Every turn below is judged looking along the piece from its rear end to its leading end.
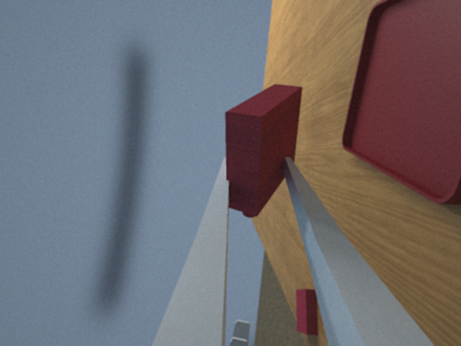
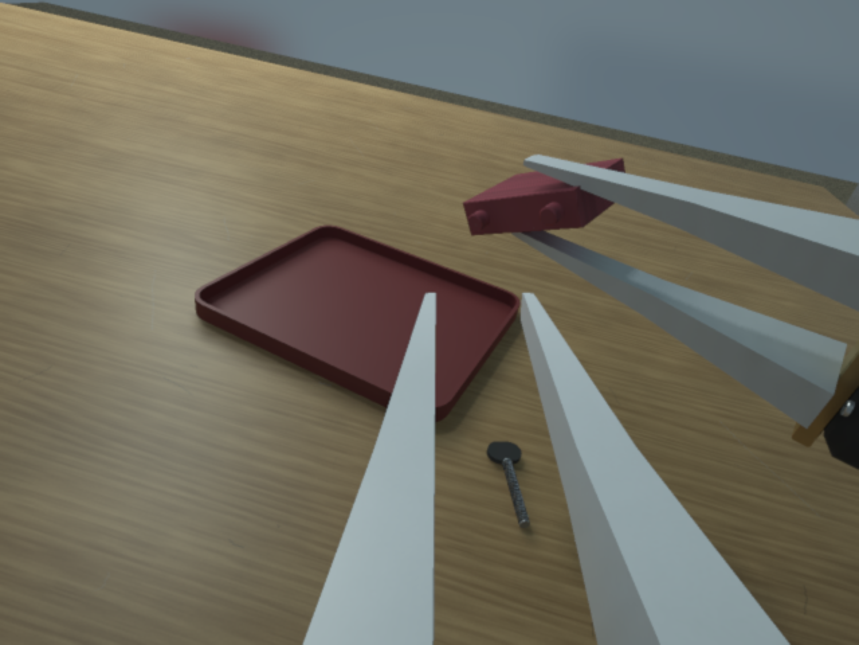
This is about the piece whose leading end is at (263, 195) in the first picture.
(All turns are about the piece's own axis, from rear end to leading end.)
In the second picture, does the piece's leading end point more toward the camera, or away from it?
Toward
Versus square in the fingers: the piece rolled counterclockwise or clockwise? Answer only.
Clockwise
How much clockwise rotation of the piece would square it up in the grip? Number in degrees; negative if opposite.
-27
